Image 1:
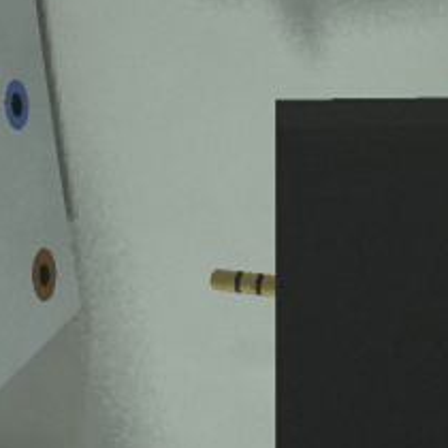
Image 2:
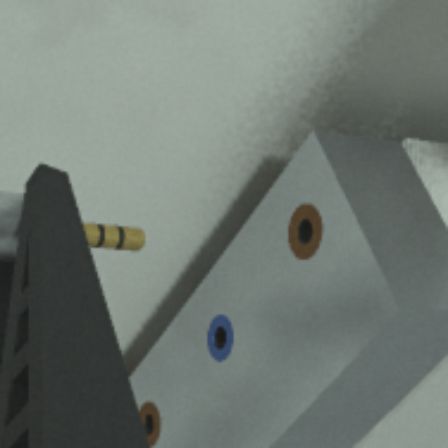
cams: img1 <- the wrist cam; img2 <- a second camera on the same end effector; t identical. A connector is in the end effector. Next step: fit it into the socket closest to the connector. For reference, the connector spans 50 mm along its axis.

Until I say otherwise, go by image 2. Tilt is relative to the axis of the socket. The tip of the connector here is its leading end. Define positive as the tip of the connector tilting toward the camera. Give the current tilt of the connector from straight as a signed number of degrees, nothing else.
-7.2
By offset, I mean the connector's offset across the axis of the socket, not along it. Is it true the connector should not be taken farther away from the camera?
No
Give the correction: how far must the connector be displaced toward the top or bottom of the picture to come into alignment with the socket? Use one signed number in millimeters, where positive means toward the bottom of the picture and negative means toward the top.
-3 mm
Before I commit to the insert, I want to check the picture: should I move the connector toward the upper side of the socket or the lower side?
Move it toward the upper side in the picture.
